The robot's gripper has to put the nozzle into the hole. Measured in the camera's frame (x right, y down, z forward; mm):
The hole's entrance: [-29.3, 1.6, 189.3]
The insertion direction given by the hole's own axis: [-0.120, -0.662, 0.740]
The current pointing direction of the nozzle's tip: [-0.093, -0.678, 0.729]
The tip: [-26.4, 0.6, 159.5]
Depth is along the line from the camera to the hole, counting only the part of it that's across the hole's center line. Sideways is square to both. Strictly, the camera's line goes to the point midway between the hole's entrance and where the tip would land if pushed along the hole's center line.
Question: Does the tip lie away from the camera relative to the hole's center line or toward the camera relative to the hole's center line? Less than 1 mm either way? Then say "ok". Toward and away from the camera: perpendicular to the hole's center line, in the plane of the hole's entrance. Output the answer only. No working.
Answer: Toward
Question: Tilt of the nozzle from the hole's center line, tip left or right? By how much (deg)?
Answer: Right, 1 degree
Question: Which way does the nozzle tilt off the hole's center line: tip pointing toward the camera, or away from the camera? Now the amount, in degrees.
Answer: Toward, 1 degree
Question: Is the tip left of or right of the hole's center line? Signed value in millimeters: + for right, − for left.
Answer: -1.9
